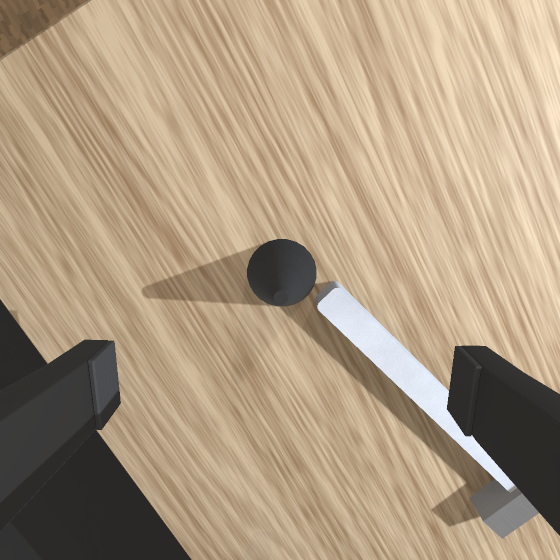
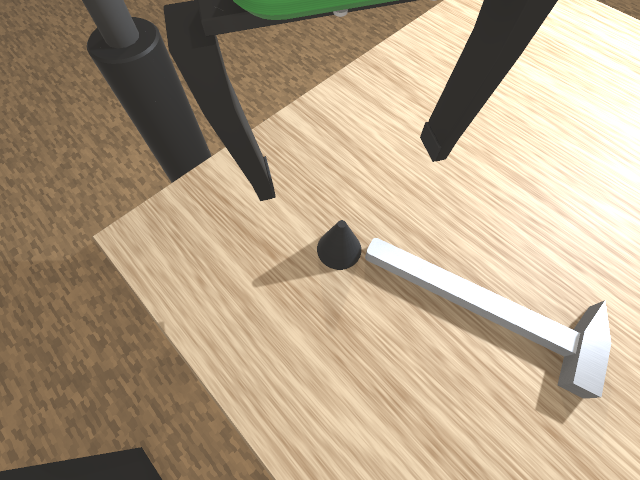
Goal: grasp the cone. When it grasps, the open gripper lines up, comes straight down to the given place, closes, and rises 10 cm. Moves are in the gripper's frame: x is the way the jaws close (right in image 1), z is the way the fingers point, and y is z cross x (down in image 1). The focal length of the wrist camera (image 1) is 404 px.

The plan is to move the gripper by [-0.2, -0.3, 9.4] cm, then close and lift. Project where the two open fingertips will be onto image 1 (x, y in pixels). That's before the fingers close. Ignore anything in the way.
[184, 282] and [376, 285]

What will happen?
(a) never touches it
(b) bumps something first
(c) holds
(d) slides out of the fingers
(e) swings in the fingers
c

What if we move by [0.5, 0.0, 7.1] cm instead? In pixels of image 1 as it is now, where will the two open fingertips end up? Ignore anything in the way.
[187, 301] and [401, 304]

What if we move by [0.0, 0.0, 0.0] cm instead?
[118, 372] and [449, 377]

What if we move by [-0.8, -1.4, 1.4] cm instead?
[108, 312] and [414, 316]

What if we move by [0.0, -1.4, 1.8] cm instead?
[135, 309] and [434, 314]

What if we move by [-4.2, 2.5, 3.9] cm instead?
[62, 380] and [306, 384]

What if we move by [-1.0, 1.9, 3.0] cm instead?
[126, 378] and [387, 382]

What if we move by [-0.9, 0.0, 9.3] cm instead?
[171, 288] and [363, 291]
